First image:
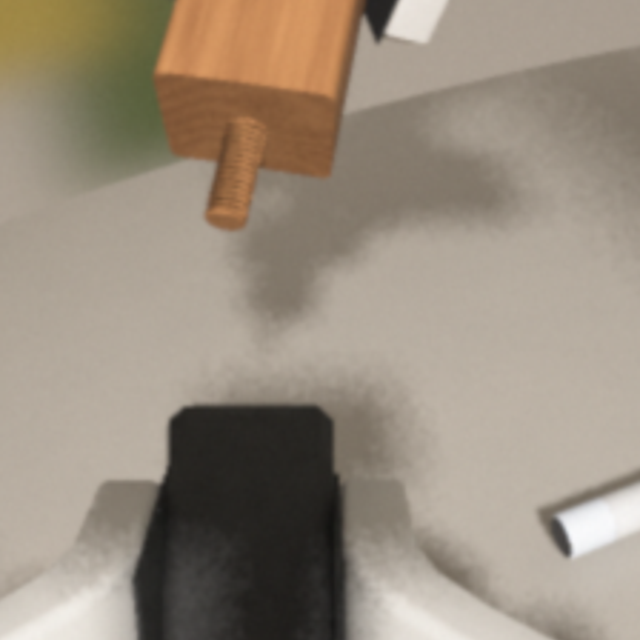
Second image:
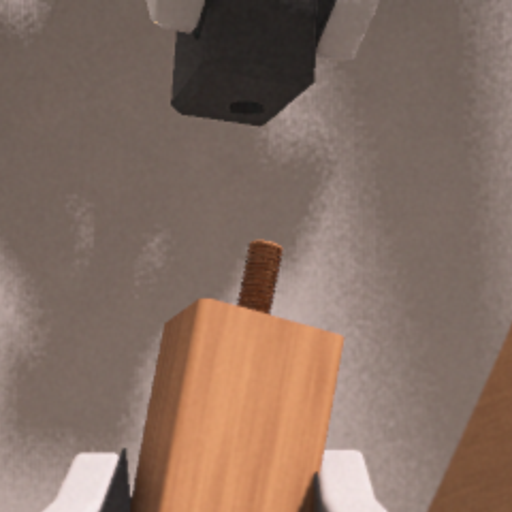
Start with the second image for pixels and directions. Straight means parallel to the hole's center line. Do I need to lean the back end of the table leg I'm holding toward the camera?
No.

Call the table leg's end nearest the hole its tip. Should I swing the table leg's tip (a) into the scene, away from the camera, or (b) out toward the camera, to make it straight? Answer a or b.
b

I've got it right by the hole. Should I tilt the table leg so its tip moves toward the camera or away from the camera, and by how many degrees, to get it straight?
Tip toward the camera, 6.5°

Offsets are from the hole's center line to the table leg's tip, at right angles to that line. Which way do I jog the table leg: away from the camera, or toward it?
away

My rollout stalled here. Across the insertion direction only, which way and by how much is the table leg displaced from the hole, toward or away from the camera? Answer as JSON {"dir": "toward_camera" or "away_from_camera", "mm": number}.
{"dir": "toward_camera", "mm": 6.1}

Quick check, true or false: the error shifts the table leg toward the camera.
True

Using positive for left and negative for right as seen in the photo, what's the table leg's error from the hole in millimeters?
-4.4 mm

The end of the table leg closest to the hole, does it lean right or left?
It leans right.

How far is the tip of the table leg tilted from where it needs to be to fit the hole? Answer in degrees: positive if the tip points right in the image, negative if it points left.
+8.6°

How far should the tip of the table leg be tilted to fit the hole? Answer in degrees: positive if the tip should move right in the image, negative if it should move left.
-8.6°
